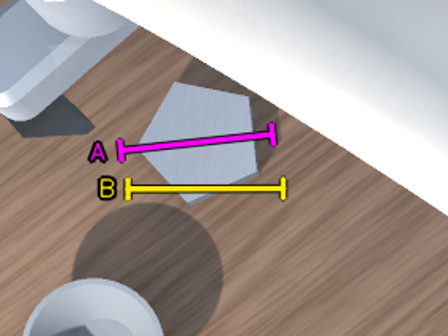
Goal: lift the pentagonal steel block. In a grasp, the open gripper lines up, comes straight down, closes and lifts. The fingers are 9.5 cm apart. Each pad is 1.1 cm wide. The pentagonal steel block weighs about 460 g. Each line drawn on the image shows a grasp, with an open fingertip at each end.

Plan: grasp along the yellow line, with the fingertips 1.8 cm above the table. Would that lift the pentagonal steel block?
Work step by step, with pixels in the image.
Open fingertips: (127, 189) and (283, 188)
Way in: clear.
Between the pads: nothing. They close 0.3 cm short of it.
Answer: No
